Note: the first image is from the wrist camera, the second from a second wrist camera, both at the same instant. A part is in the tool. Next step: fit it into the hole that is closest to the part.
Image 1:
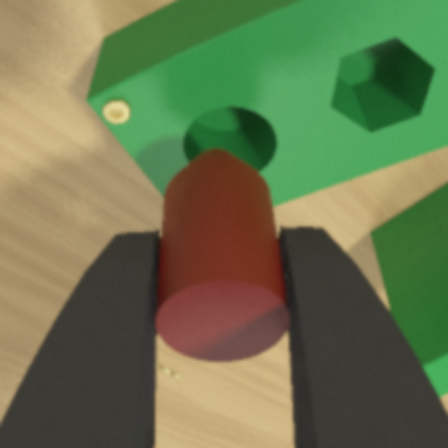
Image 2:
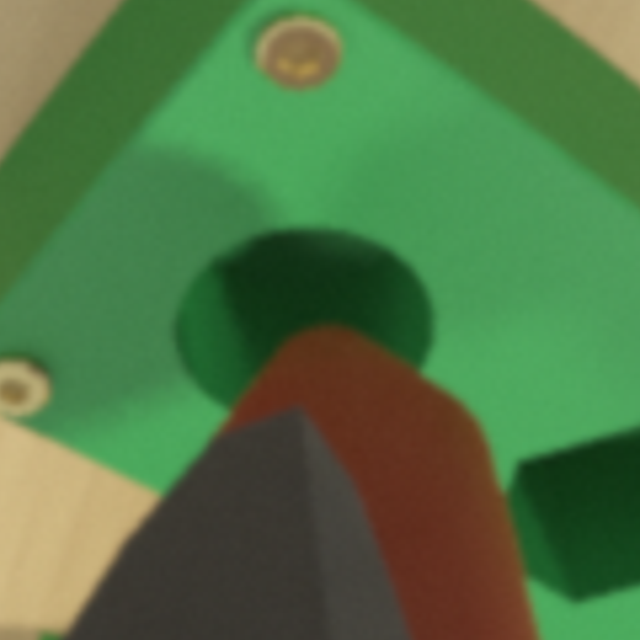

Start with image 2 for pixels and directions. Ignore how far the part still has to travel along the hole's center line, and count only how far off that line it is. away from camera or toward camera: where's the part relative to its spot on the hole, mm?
toward camera, 4.8 mm
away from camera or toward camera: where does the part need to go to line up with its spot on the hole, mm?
away from camera, 4.8 mm
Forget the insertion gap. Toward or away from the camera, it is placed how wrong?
Too much toward the camera
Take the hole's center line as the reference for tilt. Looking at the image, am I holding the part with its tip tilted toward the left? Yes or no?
Yes
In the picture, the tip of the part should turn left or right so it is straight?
right
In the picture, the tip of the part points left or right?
left
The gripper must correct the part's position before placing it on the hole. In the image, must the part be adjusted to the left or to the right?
To the left
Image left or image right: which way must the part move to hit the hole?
Image left
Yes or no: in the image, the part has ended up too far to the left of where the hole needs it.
No
